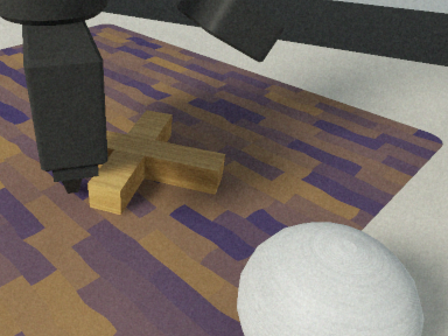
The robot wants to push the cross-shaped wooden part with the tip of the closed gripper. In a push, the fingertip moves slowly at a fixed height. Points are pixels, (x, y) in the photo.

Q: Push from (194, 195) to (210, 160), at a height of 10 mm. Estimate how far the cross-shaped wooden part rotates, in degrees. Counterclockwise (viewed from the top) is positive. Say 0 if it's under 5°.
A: 24
